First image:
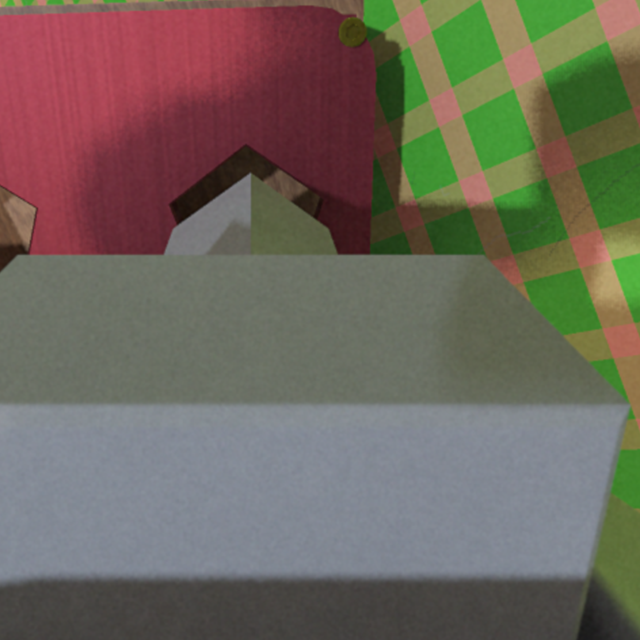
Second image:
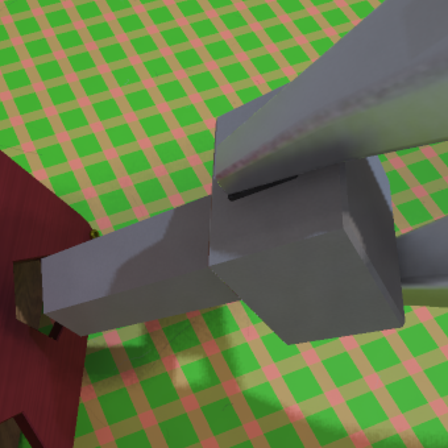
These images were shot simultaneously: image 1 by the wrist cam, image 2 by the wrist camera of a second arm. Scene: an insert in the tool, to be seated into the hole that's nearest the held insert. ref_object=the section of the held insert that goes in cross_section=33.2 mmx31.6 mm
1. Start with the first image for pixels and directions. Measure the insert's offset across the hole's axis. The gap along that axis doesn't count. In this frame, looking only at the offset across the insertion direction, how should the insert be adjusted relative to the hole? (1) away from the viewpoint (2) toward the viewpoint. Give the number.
2
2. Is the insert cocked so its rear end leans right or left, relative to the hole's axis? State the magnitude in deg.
0°
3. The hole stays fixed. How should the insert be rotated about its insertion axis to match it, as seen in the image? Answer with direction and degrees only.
counterclockwise 2 degrees
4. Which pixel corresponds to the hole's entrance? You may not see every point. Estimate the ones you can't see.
(248,226)
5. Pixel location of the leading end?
(250,252)
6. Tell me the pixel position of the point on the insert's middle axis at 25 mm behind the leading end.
(250,296)
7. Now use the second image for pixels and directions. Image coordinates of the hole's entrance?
(44,295)
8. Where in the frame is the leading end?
(69,292)
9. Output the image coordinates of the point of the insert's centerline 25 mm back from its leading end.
(121,276)
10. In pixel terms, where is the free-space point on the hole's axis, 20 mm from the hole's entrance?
(81,283)
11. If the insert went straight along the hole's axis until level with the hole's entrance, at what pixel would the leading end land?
(44,300)
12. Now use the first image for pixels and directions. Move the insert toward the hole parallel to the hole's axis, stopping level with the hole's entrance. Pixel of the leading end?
(250,234)
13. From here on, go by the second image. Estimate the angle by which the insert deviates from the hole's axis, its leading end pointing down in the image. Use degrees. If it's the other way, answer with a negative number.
0
